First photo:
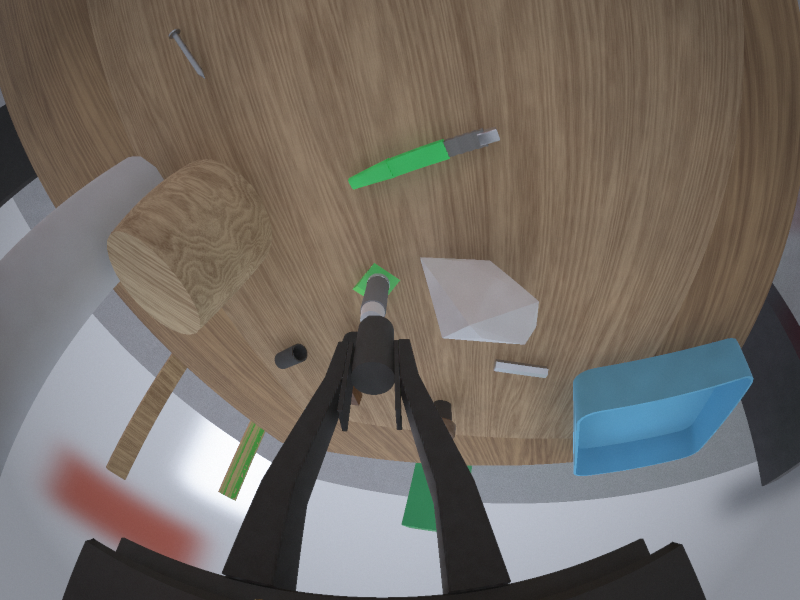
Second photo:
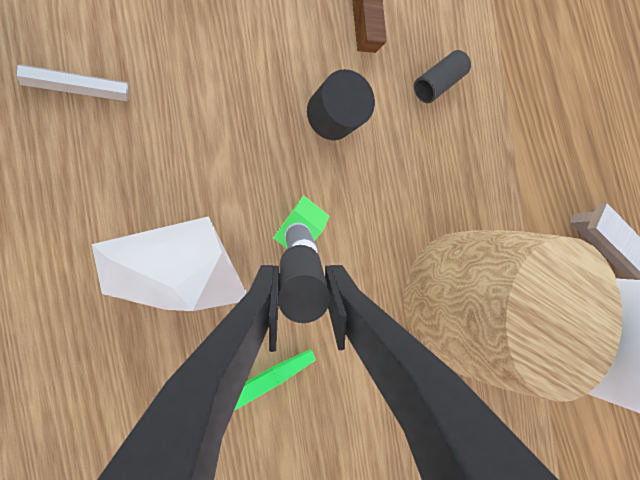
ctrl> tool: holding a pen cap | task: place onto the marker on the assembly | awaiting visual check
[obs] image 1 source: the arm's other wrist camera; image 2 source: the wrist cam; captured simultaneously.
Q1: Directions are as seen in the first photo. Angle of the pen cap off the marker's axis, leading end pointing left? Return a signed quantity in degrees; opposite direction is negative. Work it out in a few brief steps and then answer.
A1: Leading end at (376, 330)
30 mm back along its center line: (373, 372)
If it were straight, that would be at (369, 374)
The difference has a component of 3.5 px right
At about 2.63 px/mm, that's 3.5 / 2.63 = 1.3 mm
Its tail end leans asin(1.3 / 30) = 2° that way, so its leading end points left
Answer: +2
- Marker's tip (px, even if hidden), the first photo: (370, 326)
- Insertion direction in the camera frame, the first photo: [0.02, -0.48, 0.88]
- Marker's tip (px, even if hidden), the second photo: (307, 262)
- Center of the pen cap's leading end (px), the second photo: (300, 264)
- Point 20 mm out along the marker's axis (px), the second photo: (312, 279)
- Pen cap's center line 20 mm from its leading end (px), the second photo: (302, 283)
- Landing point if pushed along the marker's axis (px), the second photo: (299, 262)
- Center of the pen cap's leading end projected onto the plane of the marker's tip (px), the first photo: (376, 327)
